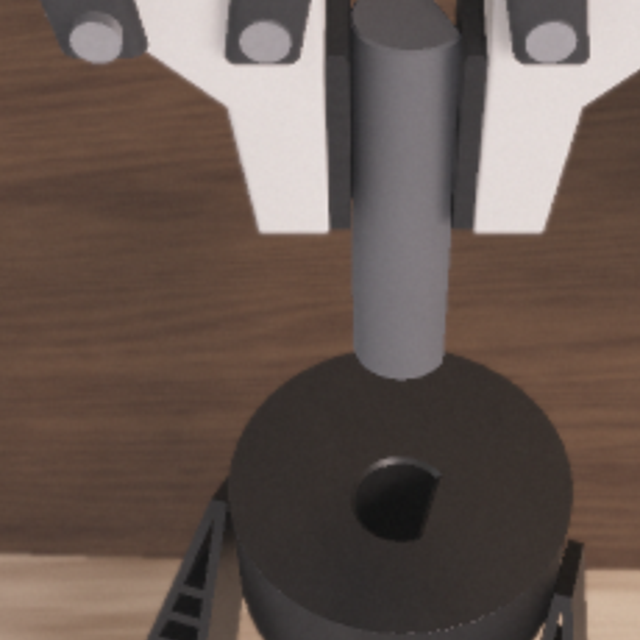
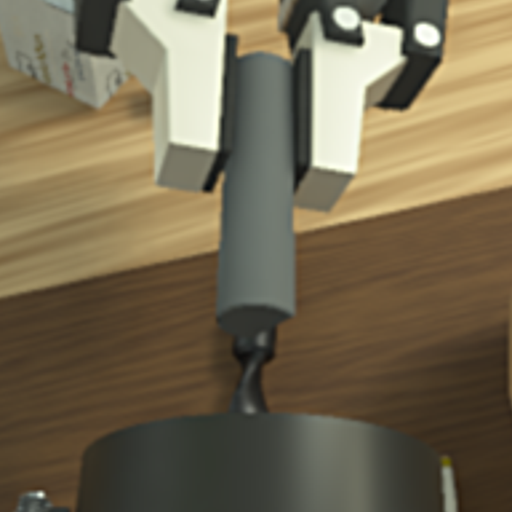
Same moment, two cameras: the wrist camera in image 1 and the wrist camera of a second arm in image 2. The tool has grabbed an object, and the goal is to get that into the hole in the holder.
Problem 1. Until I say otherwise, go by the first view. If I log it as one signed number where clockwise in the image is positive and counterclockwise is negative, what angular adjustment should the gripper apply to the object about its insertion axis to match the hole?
40°
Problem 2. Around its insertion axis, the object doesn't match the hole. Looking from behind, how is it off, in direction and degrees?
Counter-clockwise by 40°
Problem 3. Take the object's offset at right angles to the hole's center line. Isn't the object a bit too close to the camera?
No
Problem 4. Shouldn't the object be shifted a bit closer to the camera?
Yes
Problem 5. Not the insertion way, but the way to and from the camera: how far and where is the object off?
8.1 mm too far from the camera
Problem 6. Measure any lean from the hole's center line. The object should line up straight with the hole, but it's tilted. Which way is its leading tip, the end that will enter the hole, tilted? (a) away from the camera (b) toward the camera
b
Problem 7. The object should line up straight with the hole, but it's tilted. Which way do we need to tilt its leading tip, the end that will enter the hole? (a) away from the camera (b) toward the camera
a
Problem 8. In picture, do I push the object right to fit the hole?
Yes
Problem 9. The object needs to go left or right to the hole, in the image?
Right
